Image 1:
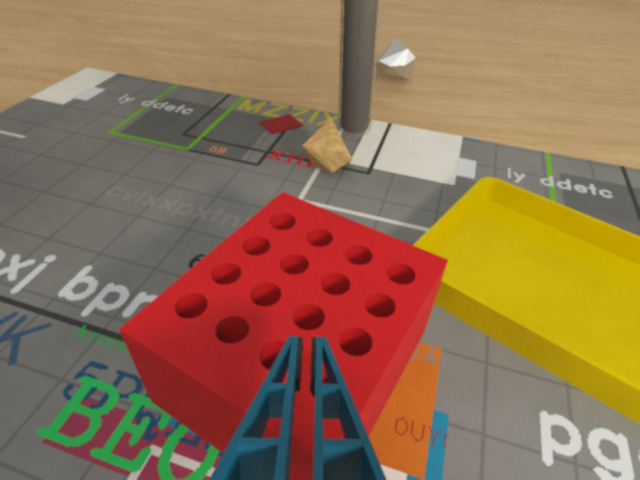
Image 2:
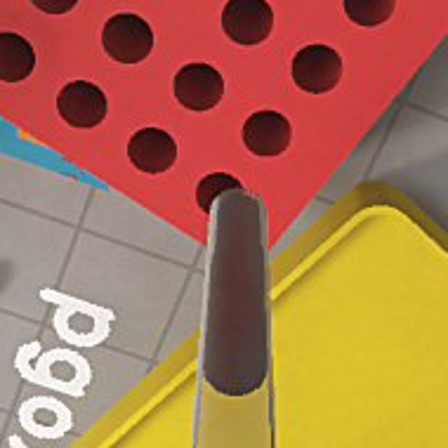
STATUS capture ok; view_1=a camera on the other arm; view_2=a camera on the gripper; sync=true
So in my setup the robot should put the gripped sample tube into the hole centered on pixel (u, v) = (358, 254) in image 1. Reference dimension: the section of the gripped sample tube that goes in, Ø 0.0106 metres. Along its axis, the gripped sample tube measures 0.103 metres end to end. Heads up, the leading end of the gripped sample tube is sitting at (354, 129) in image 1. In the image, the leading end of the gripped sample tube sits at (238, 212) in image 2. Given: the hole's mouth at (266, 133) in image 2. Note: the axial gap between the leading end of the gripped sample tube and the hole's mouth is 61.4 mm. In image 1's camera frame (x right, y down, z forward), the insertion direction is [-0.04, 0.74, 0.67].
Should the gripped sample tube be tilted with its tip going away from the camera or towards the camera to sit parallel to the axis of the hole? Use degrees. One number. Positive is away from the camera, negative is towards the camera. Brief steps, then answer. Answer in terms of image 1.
If it were straight, the gripped sample tube would be seen about 62° from end-on
It's seen about 63° from end-on
Its tail end leans 63 - 62 = 1° away from the camera, so its tip points towards the camera
So: 1

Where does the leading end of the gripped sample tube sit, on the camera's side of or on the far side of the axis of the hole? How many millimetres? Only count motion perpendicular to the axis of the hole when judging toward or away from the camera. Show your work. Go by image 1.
Image 1: tip at (354, 129), hole at (358, 254)
Image 2: tip at (238, 212), hole at (266, 133)
Let g be the gap along the axis, d the offset away from image 1's camera, and s the offset to the right in image 1
s ≈ -6.9 mm
In image 1 it looks 39.8 mm out along the axis: 0.72 g + 0.69 d + 0.02 s = 39.8
In image 2 it looks -5.1 mm across the axis (right is positive): 0.98 d - 0.2 s = -5.1
Solving: g = 61.8 mm, d = -6.6 mm
So: 6.6 mm to the camera's side

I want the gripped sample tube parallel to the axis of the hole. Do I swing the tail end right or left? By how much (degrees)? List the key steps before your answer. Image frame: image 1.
Tip at (354, 129)
30 mm back along its center line: (359, 30)
If it were straight, that would be at (364, 31)
The difference has a component of 5.0 px left
At about 3.62 px/mm, that's 5.0 / 3.62 = 1.4 mm
Its tail end leans asin(1.4 / 30) = 3° that way, so its tip points right
So: 3 deg right
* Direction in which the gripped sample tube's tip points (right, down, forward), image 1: [0.01, 0.75, 0.66]
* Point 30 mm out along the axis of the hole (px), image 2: (266, 184)
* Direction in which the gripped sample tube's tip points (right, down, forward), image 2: [-0.01, -0.42, 0.91]
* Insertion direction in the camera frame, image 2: [0.00, -0.46, 0.89]
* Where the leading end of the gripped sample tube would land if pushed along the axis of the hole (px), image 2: (245, 101)
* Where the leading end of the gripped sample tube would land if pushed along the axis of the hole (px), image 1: (340, 263)
